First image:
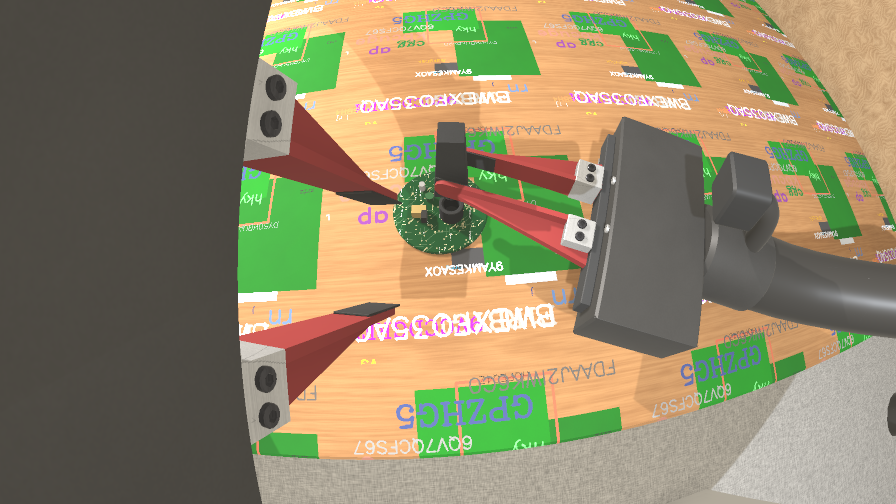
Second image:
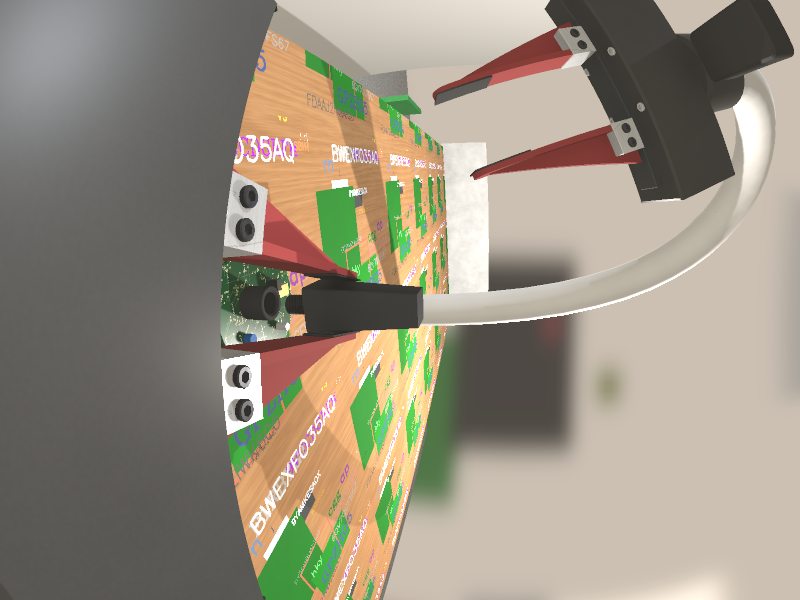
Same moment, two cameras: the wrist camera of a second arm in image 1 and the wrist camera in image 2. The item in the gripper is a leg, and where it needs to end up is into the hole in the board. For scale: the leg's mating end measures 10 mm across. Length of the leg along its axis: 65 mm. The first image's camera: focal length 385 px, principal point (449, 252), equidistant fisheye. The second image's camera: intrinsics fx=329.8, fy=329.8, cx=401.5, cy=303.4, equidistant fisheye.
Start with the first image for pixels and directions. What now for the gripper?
It's lined up and straight, so push it straight in.
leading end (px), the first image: (451, 194)
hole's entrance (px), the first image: (451, 203)
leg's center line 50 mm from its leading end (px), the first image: (451, 149)
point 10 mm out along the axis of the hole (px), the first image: (451, 196)
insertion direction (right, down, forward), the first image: [0.01, 0.39, 0.92]
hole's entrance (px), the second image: (271, 303)
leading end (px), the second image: (289, 304)
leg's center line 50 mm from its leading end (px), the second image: (386, 306)
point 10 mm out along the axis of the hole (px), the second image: (287, 303)
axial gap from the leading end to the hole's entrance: 11.3 mm
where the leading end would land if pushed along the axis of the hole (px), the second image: (271, 304)
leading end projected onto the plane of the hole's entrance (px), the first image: (451, 202)

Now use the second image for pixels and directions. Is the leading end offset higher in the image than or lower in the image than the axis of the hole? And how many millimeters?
lower, 0.4 mm

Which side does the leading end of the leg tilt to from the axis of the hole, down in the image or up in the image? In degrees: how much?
0°

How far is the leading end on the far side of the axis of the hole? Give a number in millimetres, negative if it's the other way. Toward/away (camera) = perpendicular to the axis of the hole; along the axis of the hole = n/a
0.0
